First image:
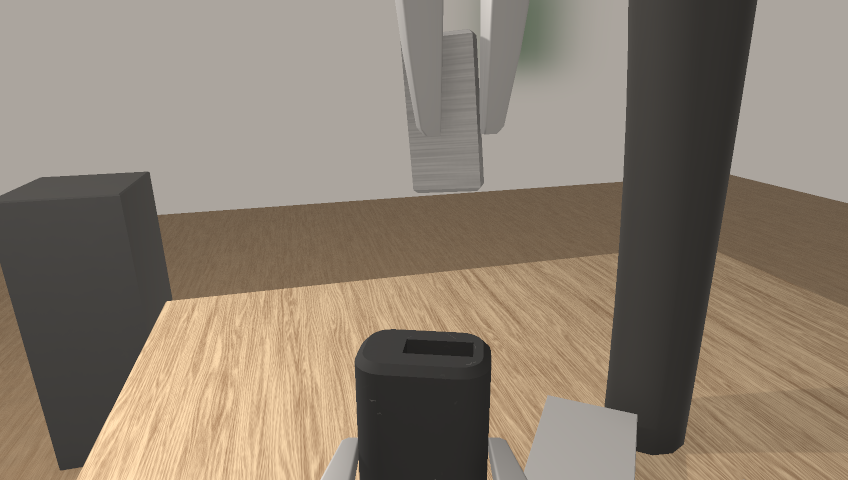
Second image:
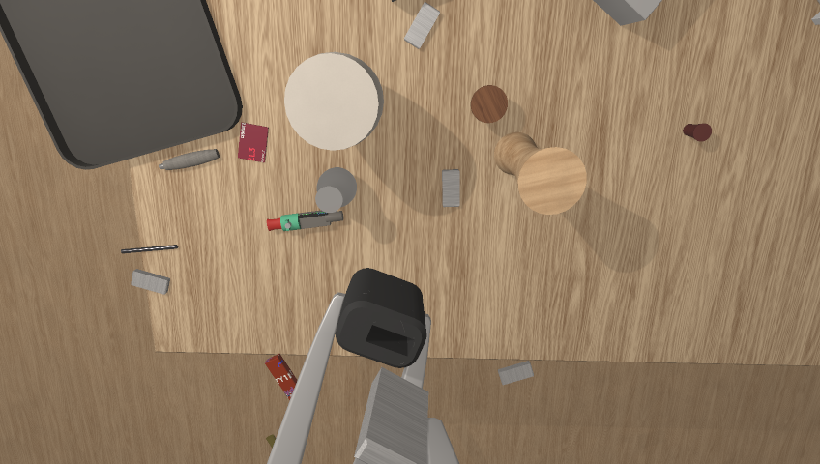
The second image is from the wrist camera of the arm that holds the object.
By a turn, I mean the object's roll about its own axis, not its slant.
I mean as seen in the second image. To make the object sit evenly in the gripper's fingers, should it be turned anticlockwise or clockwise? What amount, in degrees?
Anticlockwise, 29.5 deg

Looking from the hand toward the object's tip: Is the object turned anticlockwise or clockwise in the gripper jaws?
Clockwise

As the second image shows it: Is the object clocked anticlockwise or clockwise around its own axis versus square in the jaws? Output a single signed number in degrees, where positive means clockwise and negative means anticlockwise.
29.5
